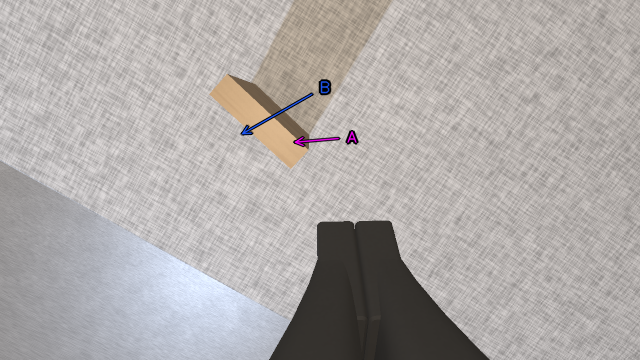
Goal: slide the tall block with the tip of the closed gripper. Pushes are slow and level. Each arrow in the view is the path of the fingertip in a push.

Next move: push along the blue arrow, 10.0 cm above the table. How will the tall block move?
It starts to tip over.
